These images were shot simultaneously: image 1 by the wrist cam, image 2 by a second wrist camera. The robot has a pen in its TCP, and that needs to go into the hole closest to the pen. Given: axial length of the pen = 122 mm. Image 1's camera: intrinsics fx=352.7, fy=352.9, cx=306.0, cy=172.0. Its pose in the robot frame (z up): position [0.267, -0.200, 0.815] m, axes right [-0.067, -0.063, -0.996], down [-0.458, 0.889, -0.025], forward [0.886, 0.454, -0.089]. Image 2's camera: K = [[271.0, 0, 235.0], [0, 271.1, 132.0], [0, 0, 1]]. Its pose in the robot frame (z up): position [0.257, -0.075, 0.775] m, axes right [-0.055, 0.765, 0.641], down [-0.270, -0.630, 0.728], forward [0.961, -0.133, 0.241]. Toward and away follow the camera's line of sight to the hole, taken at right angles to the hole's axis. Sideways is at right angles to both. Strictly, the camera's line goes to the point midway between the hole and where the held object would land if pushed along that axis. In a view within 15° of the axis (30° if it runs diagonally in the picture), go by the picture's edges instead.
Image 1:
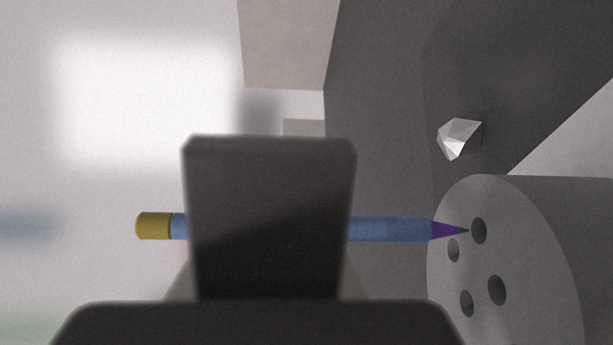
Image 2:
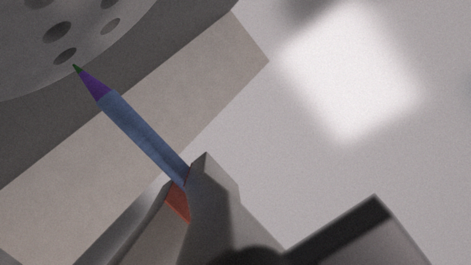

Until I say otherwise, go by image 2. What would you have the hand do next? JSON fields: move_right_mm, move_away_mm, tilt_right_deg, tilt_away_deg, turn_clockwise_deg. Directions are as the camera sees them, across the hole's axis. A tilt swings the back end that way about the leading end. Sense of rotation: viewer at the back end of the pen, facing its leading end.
{"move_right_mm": 0.1, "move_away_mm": 0.0, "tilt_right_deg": 0, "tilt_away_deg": 0, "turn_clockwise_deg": 0}
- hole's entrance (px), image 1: (478, 230)
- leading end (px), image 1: (468, 230)
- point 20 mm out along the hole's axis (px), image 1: (428, 230)
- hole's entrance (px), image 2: (65, 56)
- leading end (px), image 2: (73, 64)
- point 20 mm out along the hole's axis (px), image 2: (103, 94)
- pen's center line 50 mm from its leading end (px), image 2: (161, 153)
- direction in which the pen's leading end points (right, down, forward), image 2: [-0.64, -0.73, -0.24]
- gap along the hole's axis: 4.1 mm
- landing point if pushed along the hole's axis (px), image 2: (65, 56)
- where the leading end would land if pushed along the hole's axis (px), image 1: (478, 230)
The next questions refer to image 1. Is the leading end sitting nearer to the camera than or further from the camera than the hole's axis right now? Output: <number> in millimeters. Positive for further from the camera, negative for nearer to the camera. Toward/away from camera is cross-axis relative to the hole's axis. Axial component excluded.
-0.1
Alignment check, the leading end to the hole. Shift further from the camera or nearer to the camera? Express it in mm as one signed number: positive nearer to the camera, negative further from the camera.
-0.1
